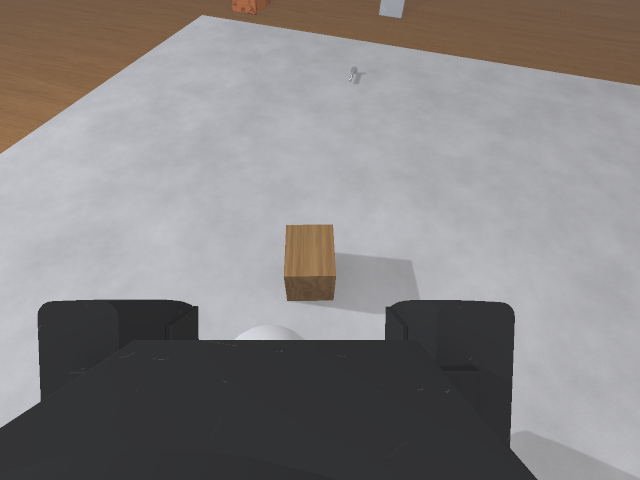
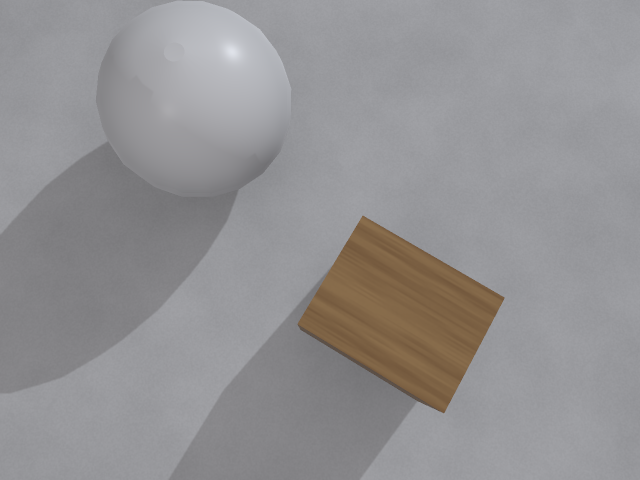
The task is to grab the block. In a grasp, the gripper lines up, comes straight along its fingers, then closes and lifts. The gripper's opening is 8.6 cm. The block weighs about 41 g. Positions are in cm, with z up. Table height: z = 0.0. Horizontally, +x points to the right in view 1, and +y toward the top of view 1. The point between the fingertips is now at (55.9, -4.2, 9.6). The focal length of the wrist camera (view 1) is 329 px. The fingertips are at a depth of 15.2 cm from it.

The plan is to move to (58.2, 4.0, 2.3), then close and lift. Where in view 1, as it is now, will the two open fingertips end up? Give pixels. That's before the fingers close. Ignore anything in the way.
(276, 261) and (385, 262)

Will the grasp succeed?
Yes.

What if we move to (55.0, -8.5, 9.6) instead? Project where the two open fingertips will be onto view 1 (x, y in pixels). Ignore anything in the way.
(149, 430) and (374, 429)

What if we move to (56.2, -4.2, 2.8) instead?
(233, 367) and (370, 367)

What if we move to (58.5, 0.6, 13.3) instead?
(256, 193) and (442, 194)

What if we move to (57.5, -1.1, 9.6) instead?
(242, 267) and (408, 268)

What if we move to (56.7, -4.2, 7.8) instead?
(224, 337) and (394, 337)

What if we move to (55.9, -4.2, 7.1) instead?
(211, 342) and (376, 342)

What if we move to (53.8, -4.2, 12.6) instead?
(122, 292) and (343, 293)

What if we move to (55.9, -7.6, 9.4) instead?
(181, 406) and (394, 405)
